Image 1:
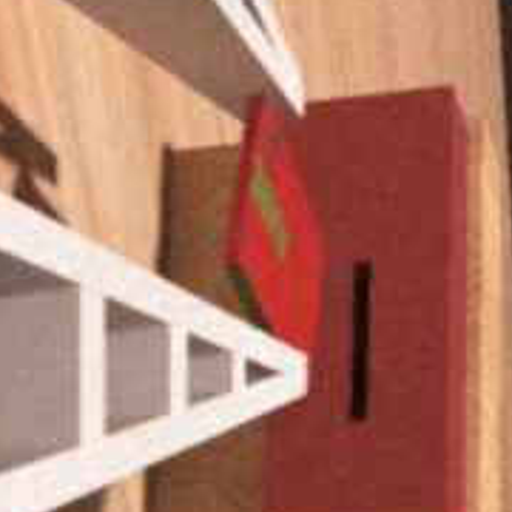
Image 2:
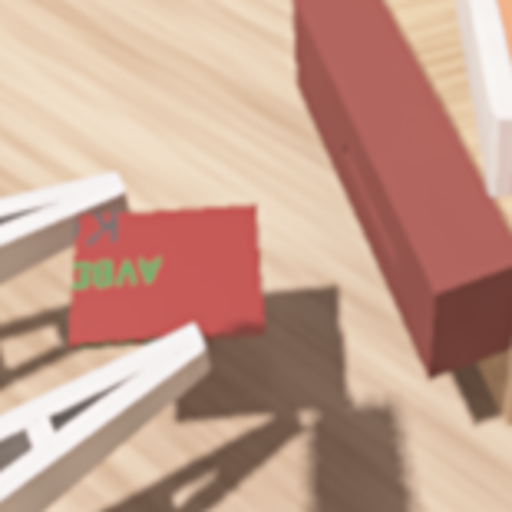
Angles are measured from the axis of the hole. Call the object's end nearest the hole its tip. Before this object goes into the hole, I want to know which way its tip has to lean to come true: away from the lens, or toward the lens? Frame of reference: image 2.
Away from the lens

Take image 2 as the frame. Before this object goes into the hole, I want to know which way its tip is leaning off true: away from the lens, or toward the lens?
Toward the lens

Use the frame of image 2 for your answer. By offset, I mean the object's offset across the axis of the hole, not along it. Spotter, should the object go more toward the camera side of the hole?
No

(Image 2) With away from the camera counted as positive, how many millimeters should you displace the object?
1.0 mm

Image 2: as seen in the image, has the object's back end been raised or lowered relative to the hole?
it's been raised.

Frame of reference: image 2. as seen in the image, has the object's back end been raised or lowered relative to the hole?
it's been raised.

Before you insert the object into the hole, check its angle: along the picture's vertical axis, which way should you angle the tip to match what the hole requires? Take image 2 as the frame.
Up

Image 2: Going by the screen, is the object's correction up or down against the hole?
The correction is up on the screen.
